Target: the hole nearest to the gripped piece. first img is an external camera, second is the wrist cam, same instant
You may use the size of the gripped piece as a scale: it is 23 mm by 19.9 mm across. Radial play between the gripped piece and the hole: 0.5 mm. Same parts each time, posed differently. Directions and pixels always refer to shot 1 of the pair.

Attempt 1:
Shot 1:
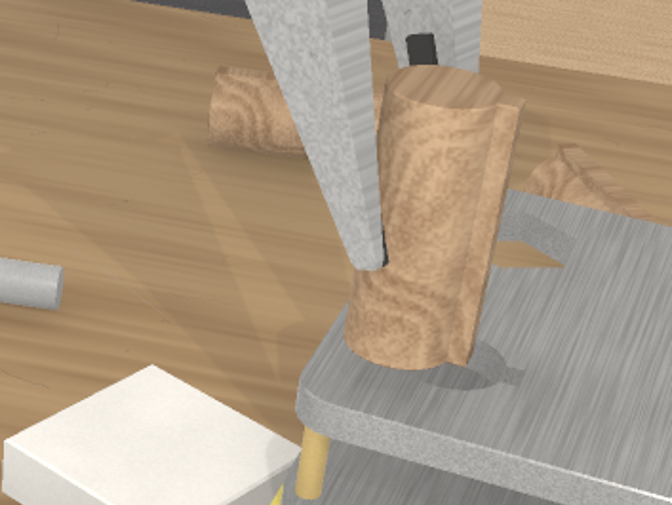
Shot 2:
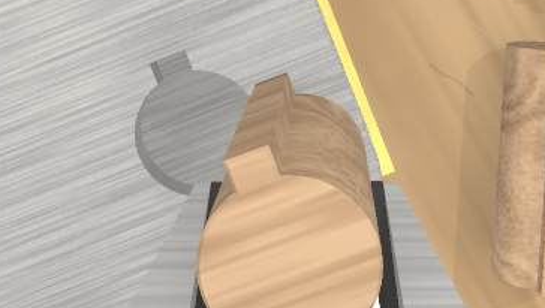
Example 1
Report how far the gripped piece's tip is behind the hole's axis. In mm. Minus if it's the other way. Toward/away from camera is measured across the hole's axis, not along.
-13.7

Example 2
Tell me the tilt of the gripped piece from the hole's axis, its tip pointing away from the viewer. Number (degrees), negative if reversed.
-2
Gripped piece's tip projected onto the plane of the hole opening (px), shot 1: x=389, y=387
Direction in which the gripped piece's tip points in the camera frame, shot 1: [-0.07, 0.84, 0.54]

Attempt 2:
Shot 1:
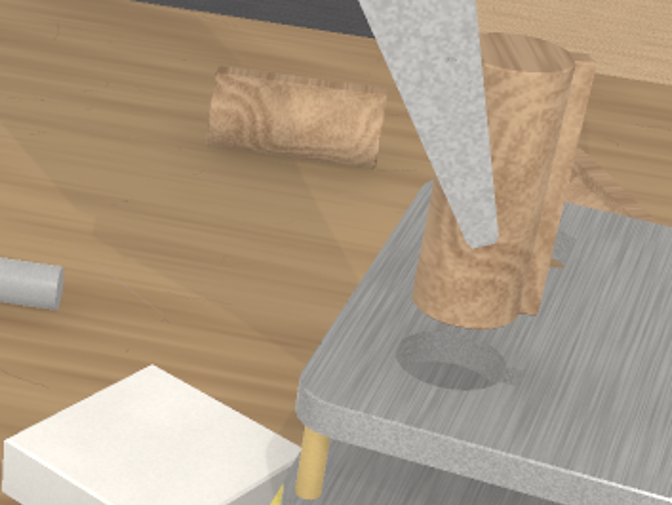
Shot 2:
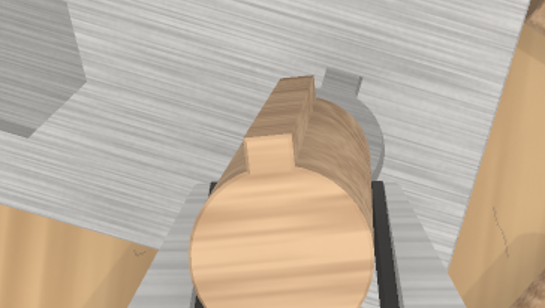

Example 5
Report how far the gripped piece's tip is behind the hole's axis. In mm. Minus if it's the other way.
+2.5

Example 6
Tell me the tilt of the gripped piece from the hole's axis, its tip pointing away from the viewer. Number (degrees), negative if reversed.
-3
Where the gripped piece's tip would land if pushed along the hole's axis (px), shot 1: x=454, y=353
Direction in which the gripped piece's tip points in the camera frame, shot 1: [-0.08, 0.84, 0.53]

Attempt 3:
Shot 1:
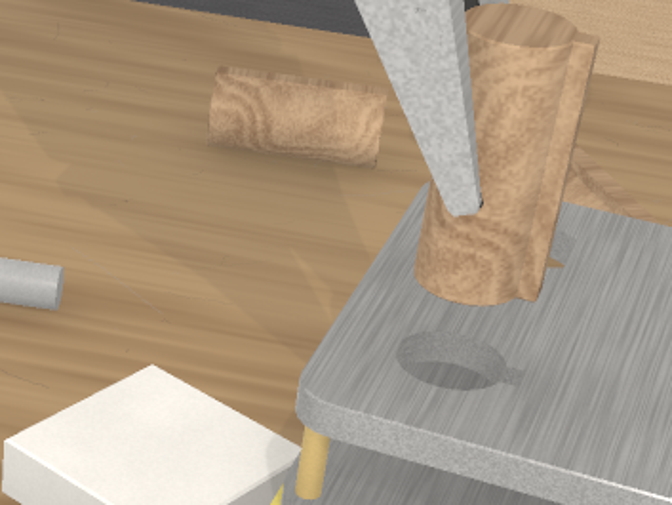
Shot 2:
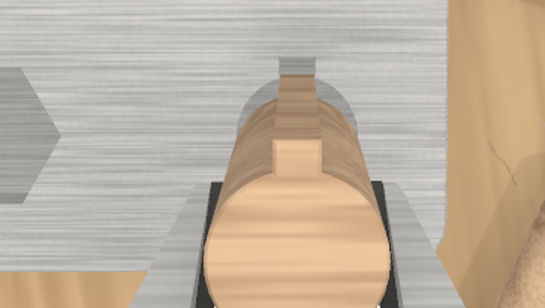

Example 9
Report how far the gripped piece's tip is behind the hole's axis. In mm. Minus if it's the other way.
0.0

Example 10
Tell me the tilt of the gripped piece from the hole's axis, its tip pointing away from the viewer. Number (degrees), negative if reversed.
0
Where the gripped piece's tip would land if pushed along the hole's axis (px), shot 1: x=451, y=359
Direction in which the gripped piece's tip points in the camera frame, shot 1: [-0.06, 0.82, 0.57]

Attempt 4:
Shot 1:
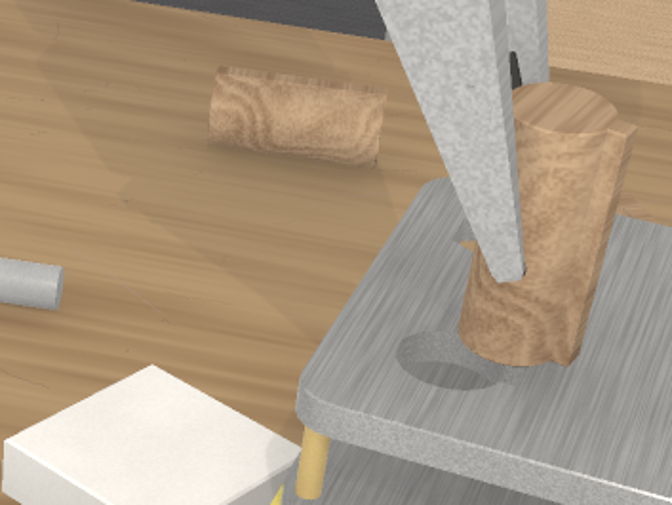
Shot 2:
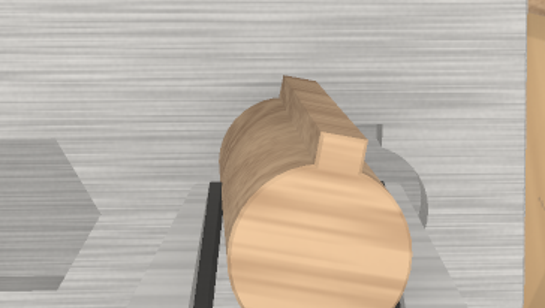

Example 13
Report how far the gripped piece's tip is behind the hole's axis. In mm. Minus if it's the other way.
+11.2

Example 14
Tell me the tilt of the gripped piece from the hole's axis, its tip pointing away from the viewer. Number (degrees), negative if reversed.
+3
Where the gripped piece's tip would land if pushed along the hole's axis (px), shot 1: x=508, y=340
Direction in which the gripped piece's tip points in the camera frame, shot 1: [-0.05, 0.79, 0.62]
